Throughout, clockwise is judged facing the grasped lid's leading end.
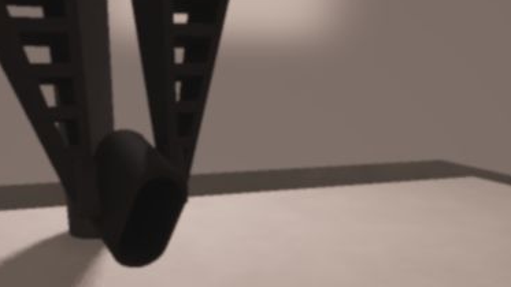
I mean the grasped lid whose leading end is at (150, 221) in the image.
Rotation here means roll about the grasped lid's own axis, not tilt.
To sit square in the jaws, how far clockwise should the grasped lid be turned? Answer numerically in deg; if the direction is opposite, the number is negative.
-16.3
